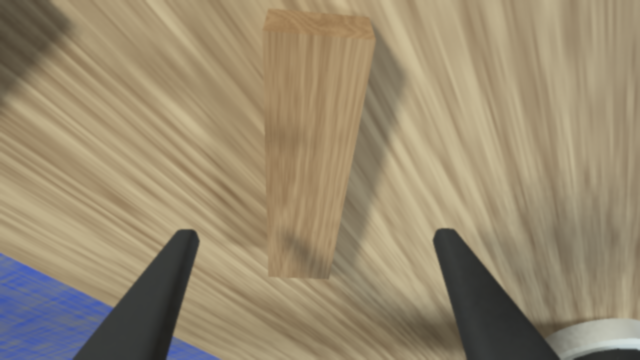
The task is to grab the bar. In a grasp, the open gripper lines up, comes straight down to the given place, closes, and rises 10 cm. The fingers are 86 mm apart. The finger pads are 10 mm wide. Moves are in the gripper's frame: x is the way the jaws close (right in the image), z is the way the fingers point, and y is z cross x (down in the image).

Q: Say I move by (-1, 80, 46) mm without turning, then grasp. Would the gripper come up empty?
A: No

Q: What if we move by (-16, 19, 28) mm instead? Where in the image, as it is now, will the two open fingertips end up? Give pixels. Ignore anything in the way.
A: (186, 212) and (374, 211)

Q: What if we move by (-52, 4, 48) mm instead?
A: (111, 158) and (297, 158)

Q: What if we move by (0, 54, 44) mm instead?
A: (238, 231) and (393, 231)

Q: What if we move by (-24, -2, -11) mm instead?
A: (116, 257) and (371, 256)

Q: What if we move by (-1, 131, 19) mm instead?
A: (249, 334) and (380, 333)
